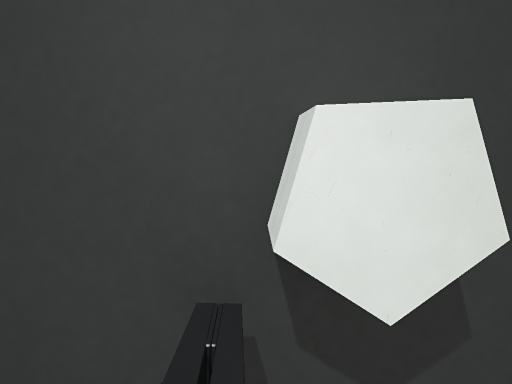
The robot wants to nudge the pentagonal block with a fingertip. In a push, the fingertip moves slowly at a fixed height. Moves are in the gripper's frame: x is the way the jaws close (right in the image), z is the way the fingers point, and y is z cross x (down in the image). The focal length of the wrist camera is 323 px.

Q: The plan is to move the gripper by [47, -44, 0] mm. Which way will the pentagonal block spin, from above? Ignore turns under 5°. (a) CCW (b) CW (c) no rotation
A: c

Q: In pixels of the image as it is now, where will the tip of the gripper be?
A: [339, 220]

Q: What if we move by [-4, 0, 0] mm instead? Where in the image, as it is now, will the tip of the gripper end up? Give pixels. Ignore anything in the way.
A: [209, 322]

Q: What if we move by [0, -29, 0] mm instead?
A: [219, 253]
